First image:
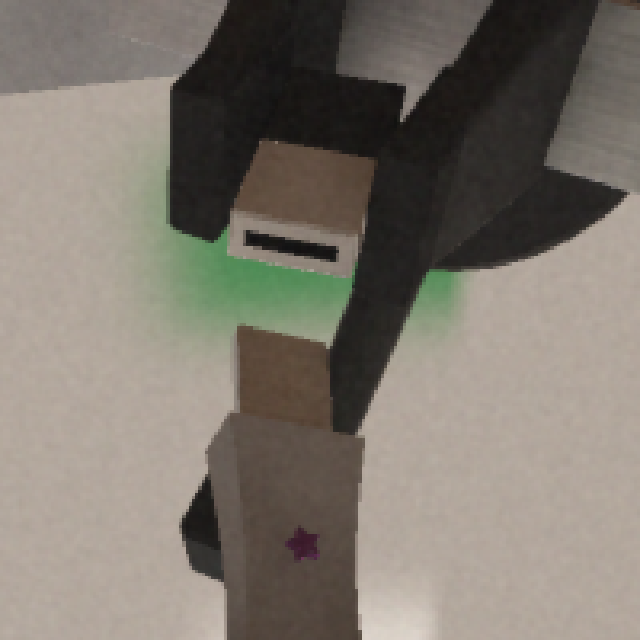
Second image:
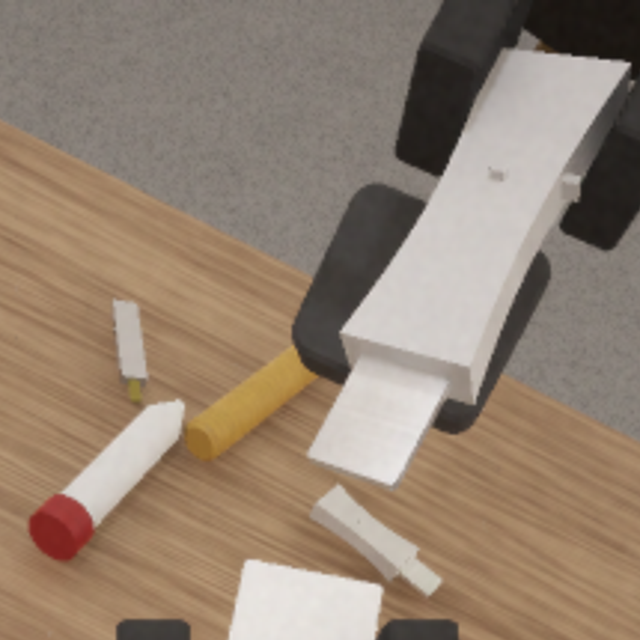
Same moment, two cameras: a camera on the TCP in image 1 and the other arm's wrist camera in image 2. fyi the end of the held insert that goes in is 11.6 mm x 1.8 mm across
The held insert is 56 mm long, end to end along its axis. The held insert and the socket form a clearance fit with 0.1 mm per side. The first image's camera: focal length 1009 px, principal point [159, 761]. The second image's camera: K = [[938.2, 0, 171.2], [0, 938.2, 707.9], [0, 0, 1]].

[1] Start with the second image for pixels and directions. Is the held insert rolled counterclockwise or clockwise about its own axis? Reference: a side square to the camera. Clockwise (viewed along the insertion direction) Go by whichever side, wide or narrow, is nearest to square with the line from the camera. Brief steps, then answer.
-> Across its tip, its midline runs from [309, 460] to [392, 488]
Square to the camera, that would run from [309, 452] to [391, 495]
So it's rolled about 22° clockwise
Final answer: Clockwise
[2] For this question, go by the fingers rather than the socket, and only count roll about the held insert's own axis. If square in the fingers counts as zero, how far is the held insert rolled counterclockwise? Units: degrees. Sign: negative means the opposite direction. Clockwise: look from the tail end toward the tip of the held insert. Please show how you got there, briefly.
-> Across its tip, its midline runs from [309, 460] to [392, 488]
Square in the fingers, that would run from [308, 453] to [392, 494]
So it's rolled about 19° clockwise
Final answer: -19
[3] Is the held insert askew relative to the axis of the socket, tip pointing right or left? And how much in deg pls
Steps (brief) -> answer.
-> Tip at [350, 474]
50 mm back along its center line: [539, 121]
If it were straight, that would be at [408, 152]
The difference has a component of 118.2 px right
At about 7.97 px/mm, that's 118.2 / 7.97 = 14.8 mm
Its tail end leans asin(14.8 / 50) = 17° that way, so its tip points left
Final answer: Left, 17°
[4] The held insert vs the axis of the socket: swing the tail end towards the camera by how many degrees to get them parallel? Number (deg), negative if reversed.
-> -11
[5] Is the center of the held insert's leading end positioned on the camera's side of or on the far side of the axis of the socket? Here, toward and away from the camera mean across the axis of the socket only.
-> Camera's side
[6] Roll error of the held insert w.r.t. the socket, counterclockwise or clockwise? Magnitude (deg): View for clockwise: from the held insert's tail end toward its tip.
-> Clockwise, 19°
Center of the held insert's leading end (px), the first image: [279, 338]
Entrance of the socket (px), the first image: [290, 246]
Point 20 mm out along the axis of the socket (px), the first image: [251, 353]
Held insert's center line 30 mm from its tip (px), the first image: [289, 565]
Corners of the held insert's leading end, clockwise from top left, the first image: [239, 324], [324, 343], [318, 352], [233, 333]
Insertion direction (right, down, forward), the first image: [0.29, -0.84, 0.45]
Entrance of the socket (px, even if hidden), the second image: [310, 582]
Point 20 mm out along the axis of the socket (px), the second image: [338, 436]
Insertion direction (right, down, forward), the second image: [-0.21, 0.93, -0.29]
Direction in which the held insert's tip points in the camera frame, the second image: [-0.47, 0.88, -0.06]
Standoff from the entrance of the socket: 13.7 mm
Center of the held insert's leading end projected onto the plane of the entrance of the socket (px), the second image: [331, 577]
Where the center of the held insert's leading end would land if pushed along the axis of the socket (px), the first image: [304, 267]
